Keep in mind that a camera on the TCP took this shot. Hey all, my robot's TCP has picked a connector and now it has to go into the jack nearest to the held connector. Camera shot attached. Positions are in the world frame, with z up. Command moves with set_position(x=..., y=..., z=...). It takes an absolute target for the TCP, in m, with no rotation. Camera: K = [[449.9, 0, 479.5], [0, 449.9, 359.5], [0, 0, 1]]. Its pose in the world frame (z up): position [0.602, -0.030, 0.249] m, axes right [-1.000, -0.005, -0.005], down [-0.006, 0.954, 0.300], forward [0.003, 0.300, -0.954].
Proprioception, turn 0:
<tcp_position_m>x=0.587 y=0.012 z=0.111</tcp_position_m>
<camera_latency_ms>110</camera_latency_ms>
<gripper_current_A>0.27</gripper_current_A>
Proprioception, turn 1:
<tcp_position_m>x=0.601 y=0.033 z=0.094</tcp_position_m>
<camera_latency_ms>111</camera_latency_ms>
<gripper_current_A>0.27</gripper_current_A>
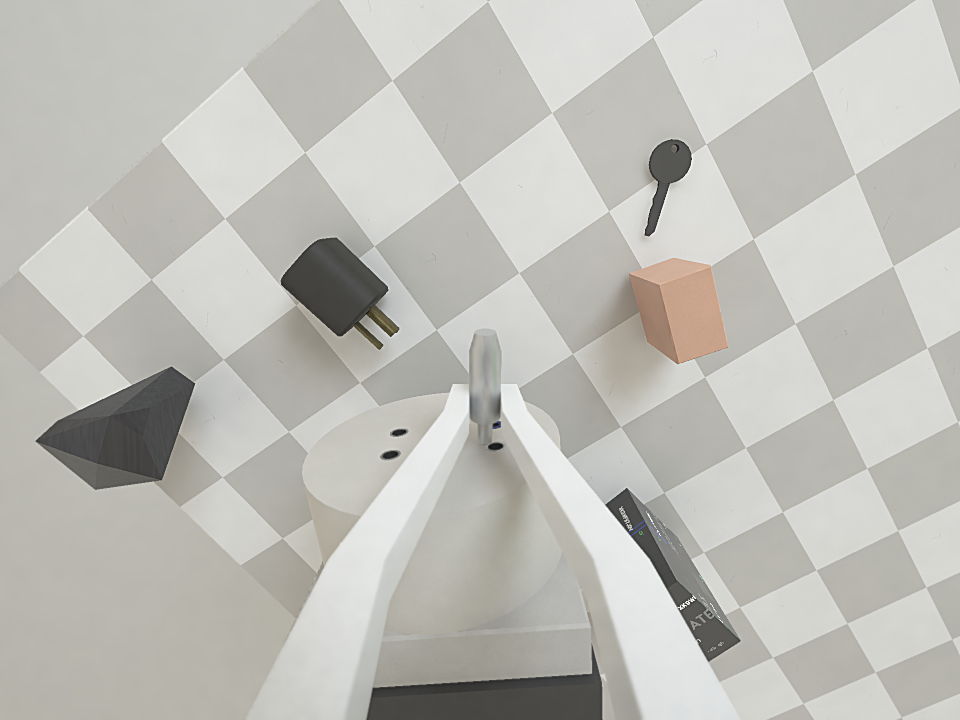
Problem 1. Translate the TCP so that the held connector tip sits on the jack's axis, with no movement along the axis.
set_position(x=0.597, y=0.033, z=0.094)
